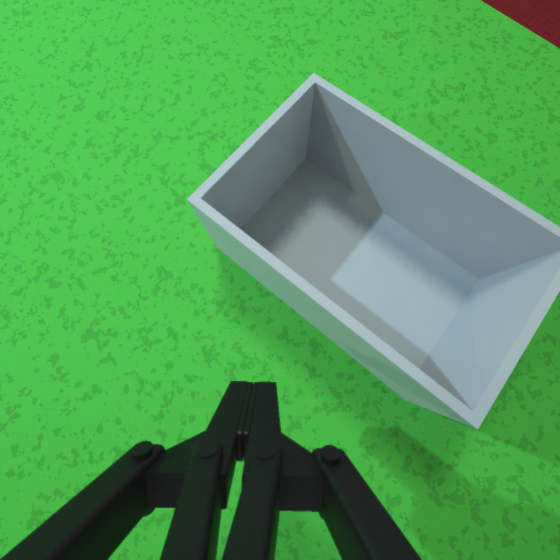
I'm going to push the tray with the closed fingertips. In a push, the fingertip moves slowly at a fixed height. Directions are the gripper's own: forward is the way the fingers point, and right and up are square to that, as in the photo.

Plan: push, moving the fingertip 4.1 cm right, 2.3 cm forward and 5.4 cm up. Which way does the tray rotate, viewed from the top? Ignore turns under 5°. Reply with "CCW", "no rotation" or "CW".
no rotation

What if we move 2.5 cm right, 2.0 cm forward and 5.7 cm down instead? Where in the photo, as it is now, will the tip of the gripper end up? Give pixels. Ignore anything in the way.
(310, 483)

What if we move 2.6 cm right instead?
(324, 394)

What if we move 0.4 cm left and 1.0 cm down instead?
(243, 417)

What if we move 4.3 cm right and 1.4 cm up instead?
(374, 360)

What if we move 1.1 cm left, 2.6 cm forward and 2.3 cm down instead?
(235, 407)

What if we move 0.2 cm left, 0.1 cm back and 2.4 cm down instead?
(247, 455)

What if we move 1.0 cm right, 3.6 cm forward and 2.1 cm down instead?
(281, 391)
